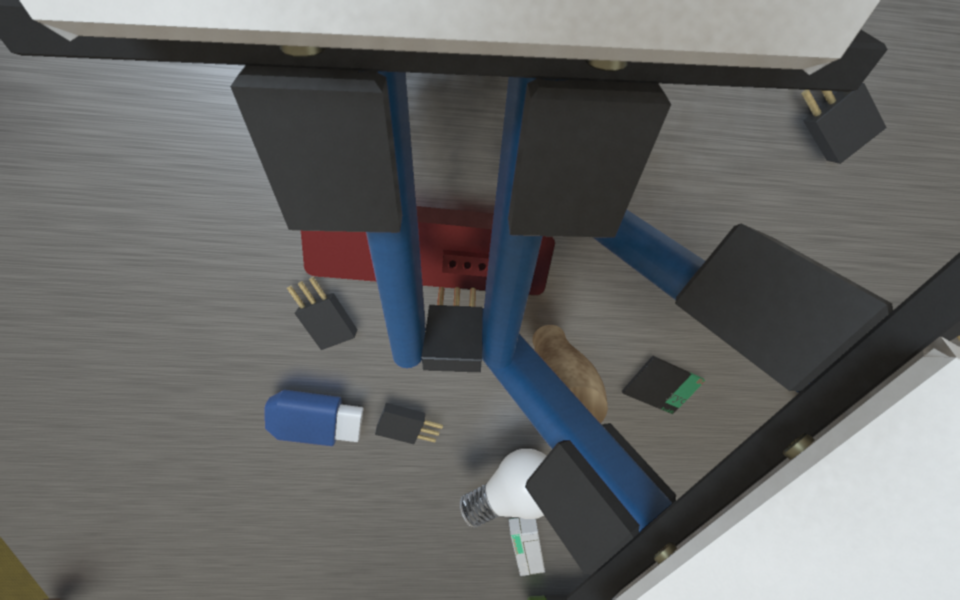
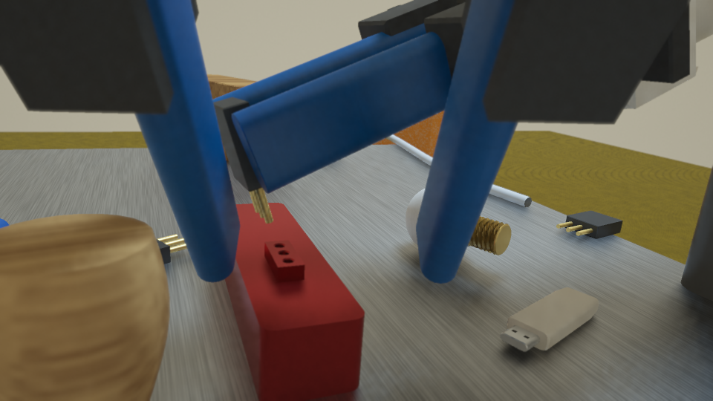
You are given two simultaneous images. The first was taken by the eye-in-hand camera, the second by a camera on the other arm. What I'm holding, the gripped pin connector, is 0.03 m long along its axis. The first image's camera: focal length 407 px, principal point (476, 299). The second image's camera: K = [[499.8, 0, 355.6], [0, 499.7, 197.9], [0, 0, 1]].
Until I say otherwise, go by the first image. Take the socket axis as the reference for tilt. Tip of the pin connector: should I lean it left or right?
Left.

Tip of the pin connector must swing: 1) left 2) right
1

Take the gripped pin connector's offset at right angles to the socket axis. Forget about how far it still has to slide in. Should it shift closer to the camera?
Yes

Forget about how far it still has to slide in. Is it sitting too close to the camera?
No

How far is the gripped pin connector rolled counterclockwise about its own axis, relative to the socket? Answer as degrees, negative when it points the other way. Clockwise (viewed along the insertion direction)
5

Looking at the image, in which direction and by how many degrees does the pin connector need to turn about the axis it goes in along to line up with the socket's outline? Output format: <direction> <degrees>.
clockwise 5

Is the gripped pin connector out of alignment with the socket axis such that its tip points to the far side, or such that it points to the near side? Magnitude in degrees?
17 degrees to the near side

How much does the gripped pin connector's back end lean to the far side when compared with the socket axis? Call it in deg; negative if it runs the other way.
17

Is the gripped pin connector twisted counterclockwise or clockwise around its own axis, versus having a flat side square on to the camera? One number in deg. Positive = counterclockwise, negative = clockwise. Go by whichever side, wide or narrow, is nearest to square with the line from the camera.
3

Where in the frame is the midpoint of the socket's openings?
(467, 265)

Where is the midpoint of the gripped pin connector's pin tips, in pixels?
(457, 289)

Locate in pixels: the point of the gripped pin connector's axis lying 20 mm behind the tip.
(453, 337)

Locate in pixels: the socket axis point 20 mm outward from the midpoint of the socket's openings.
(468, 293)

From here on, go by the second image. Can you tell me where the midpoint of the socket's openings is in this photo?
(283, 252)

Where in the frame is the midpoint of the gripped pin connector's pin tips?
(264, 216)

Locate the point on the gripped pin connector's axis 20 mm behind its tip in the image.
(240, 142)

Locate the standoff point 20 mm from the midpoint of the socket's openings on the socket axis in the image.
(285, 178)

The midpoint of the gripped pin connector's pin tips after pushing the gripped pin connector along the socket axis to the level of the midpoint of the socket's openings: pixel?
(263, 249)

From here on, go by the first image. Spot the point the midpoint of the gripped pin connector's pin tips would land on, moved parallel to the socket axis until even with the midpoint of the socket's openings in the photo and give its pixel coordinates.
(457, 277)

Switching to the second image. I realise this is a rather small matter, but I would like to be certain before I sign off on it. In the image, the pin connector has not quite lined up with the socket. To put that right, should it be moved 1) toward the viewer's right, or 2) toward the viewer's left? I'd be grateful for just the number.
1

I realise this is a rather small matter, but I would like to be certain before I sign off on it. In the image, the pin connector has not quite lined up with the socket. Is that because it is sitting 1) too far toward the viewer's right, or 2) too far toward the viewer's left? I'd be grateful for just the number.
2
